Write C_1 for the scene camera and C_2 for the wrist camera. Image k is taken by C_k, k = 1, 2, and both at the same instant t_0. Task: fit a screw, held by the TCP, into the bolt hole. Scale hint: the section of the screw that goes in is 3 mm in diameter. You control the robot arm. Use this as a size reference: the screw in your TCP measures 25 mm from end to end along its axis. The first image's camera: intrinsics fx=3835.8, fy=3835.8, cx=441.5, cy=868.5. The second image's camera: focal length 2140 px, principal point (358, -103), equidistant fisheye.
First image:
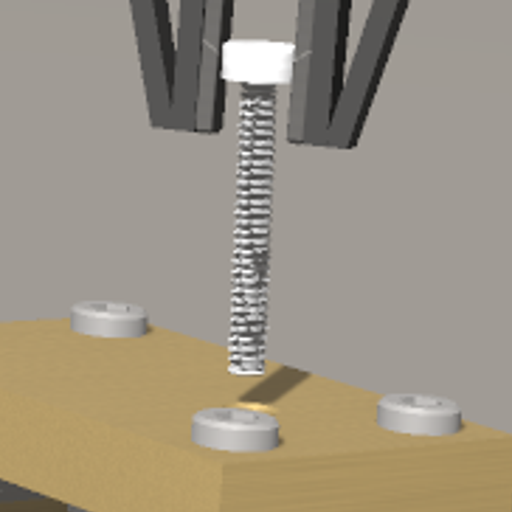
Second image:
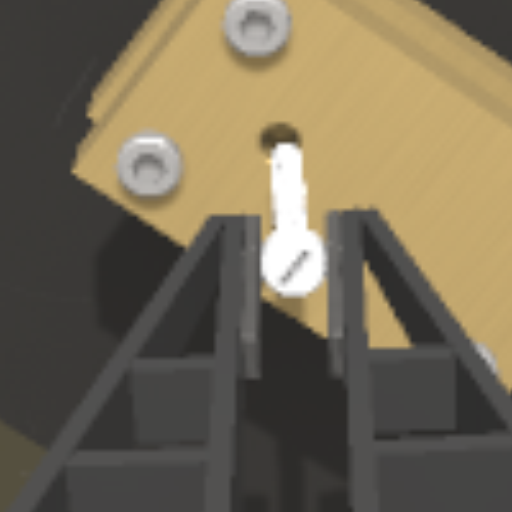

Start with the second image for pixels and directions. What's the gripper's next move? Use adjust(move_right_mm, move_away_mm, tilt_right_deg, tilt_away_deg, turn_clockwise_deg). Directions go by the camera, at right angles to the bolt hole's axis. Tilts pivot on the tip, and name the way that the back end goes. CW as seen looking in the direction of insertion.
adjust(-0.6, -0.1, -2, -1, 0)
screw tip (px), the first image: (246, 373)
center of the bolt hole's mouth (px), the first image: (251, 409)
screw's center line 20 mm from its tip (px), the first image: (258, 106)
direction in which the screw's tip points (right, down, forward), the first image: [-0.06, 0.96, 0.28]
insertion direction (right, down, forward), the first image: [-0.09, 0.95, 0.30]
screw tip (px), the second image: (285, 156)
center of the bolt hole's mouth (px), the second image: (279, 144)
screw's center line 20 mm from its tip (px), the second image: (292, 245)
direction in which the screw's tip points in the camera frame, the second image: [-0.06, -0.28, 0.96]
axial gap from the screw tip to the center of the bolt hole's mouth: 2.7 mm
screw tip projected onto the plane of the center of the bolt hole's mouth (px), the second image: (285, 146)
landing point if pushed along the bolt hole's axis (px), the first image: (244, 407)
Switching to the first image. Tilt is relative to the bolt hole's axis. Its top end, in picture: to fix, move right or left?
right
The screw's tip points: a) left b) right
b
